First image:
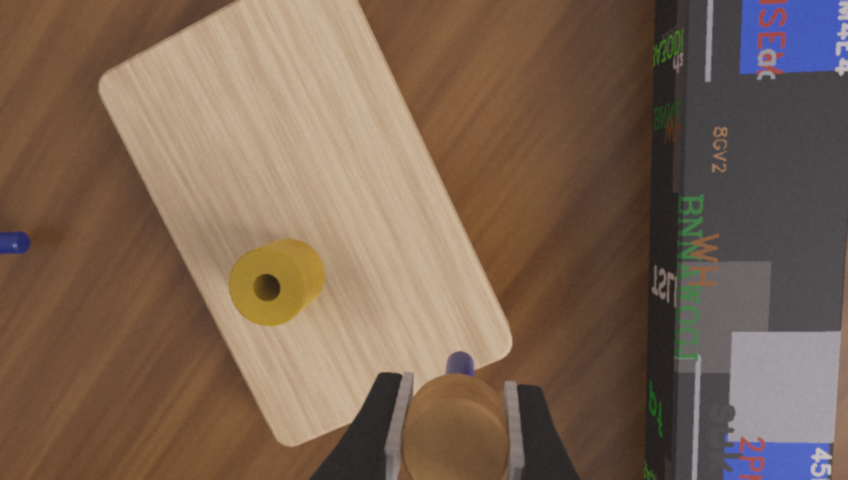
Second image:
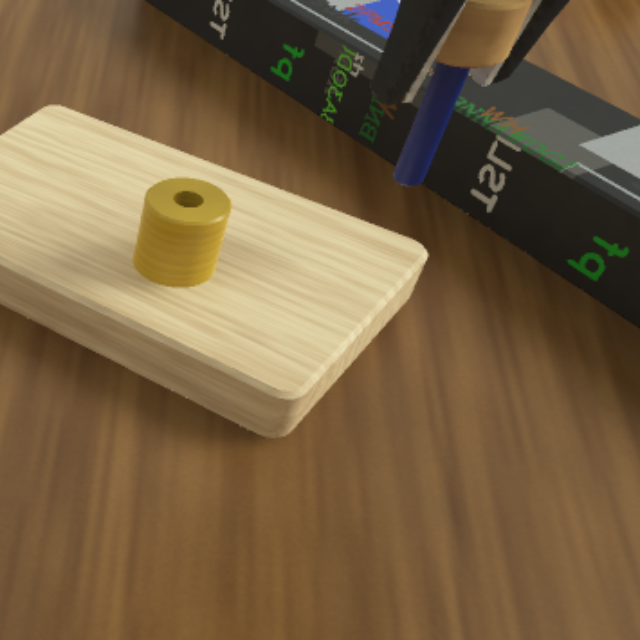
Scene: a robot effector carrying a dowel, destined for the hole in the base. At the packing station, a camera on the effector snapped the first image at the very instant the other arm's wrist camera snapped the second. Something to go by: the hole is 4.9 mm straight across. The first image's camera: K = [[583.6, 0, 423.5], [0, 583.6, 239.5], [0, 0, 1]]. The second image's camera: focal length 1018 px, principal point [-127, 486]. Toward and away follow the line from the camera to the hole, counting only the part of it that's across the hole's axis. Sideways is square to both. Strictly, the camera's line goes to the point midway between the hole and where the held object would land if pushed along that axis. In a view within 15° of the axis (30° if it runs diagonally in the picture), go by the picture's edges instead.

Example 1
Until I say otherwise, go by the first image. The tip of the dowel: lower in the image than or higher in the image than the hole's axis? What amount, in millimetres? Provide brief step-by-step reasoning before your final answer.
Tip at [460, 363], hole at [266, 287]
Gap along the axis ≈ 1.6 mm
Pushed straight in, it lands at [460, 360]
Its miss has a component of 68.5 px toward the bottom of the picture
Scale that way ≈ 5.63 px/mm
Offset = 68.5 / 5.63 = 12.2 mm
=> lower, 12.2 mm
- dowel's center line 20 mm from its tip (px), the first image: [456, 413]
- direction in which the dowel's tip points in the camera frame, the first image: [0.08, -0.13, 0.99]
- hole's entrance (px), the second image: [188, 199]
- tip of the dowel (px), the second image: [406, 180]
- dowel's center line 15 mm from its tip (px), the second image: [442, 93]
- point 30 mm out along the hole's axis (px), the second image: [231, 16]
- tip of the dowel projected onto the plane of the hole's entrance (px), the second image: [403, 189]
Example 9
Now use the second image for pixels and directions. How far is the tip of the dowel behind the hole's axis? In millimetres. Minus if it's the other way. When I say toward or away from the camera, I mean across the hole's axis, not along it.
+16.3
